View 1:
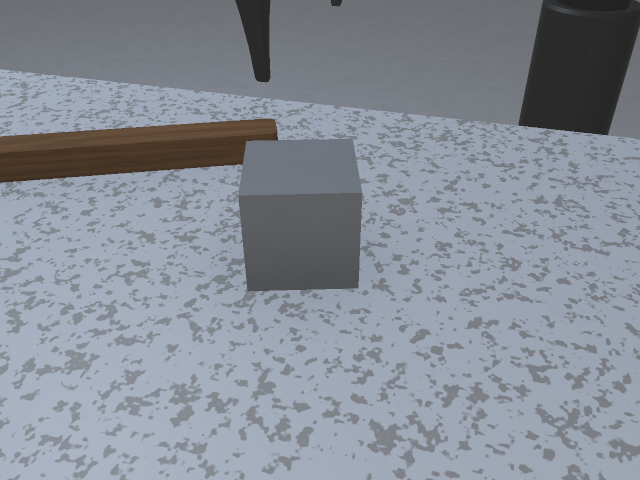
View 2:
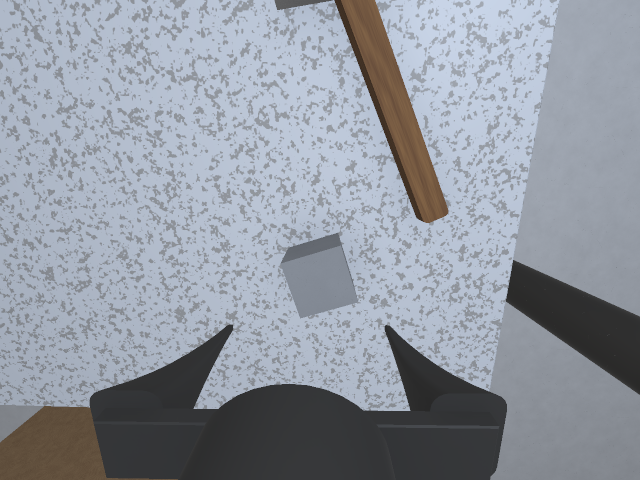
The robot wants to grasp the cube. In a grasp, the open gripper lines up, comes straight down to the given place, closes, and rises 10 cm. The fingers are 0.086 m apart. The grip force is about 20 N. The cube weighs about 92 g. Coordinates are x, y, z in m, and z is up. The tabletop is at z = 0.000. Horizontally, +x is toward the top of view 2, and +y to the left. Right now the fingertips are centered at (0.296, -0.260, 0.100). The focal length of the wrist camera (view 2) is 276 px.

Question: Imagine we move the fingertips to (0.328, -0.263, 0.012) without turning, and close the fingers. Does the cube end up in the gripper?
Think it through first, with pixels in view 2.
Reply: Open fingertips: (267, 238) and (367, 238)
Their height above the table: 0.012 m
Way in: clear.
The fingers overlap it by 0.035 m from their tips.
They meet a corner or a slope.
That's too steep for friction to hold.
Answer: No

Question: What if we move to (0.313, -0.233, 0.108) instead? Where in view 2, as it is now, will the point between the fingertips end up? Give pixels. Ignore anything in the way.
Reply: (255, 306)

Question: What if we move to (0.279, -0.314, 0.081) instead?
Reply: (394, 336)

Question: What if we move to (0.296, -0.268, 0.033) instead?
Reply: (323, 282)

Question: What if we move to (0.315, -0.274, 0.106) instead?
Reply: (333, 301)
